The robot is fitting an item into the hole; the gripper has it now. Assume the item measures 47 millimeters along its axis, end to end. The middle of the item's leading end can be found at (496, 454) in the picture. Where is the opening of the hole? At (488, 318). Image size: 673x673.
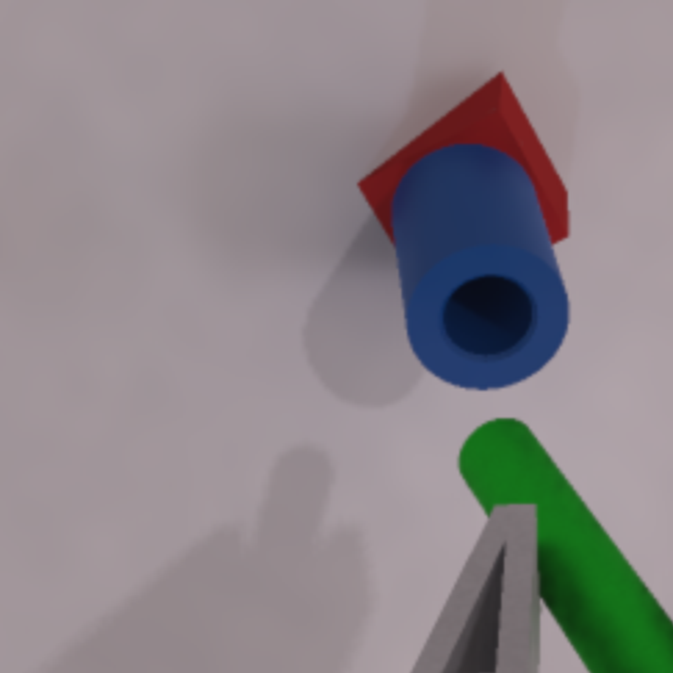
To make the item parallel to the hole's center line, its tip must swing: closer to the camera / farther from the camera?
Farther
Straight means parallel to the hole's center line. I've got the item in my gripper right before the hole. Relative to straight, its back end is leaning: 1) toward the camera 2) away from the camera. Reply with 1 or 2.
2
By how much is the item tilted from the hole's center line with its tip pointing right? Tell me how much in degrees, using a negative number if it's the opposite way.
-15
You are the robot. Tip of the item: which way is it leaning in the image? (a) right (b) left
b
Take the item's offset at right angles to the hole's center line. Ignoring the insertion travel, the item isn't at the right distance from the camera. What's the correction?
Bring it closer to the camera.
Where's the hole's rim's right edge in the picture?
(532, 308)
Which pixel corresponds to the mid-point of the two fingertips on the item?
(617, 554)
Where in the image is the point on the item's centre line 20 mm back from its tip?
(570, 559)
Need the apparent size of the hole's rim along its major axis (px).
90
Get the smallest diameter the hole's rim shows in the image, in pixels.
78
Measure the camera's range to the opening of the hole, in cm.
21.8 cm
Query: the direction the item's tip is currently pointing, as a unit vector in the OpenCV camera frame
[-0.40, -0.33, 0.86]
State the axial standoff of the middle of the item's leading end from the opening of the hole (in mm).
20.7
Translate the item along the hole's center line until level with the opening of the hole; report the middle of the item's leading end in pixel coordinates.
(477, 357)
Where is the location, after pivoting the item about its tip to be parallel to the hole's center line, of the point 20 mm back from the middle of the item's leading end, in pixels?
(519, 566)
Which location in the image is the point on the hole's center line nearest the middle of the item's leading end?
(509, 411)
